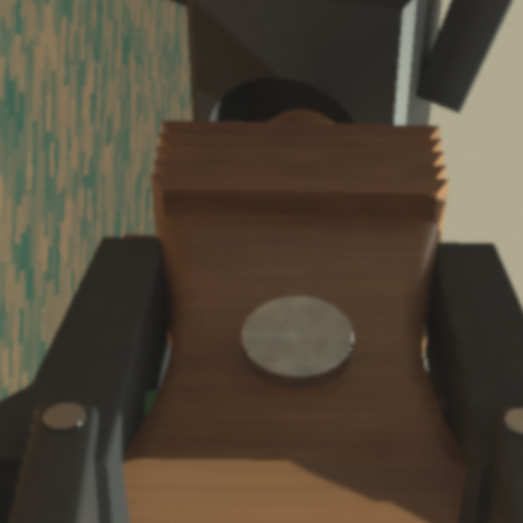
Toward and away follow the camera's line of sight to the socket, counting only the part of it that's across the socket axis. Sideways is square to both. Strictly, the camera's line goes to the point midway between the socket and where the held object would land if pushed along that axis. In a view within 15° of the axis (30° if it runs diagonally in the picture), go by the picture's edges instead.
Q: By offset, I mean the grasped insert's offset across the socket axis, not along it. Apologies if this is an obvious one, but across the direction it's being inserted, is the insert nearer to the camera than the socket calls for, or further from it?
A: nearer
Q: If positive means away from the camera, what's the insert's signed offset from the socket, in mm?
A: -5.7 mm
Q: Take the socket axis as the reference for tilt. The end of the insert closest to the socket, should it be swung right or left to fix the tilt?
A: It should be swung right.
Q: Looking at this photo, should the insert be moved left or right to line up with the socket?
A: It should be moved left.
